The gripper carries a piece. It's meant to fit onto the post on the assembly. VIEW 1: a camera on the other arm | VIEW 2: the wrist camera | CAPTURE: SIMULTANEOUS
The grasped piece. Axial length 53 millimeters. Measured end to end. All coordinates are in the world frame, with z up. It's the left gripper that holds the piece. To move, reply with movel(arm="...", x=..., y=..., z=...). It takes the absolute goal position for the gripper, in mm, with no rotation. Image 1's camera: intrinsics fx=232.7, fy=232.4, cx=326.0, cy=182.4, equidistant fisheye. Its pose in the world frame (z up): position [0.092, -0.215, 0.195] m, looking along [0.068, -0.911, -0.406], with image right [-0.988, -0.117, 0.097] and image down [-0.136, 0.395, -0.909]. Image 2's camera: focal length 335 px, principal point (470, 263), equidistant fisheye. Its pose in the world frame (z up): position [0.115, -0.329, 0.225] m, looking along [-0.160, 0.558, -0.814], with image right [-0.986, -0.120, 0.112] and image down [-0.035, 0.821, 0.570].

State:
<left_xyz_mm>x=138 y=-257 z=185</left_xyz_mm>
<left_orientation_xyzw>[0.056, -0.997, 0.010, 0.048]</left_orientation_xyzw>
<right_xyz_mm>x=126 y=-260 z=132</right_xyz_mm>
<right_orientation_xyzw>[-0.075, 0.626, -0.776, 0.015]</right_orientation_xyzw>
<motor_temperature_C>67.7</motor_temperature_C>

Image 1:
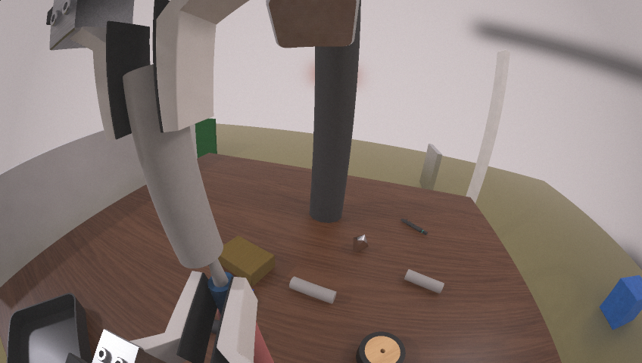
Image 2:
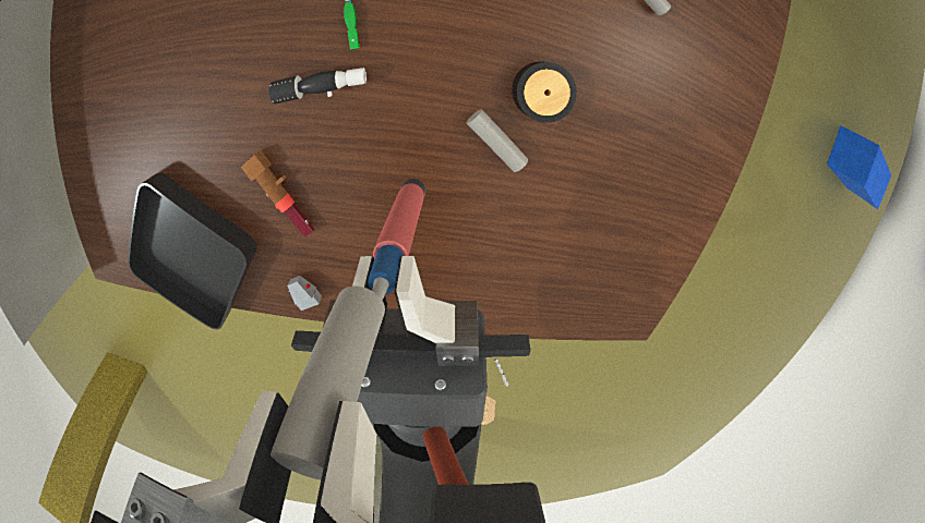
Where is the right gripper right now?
x=126 y=-260 z=132
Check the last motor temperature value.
67.7 C
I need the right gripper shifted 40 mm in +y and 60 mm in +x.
movel(arm="right", x=186, y=-220, z=132)
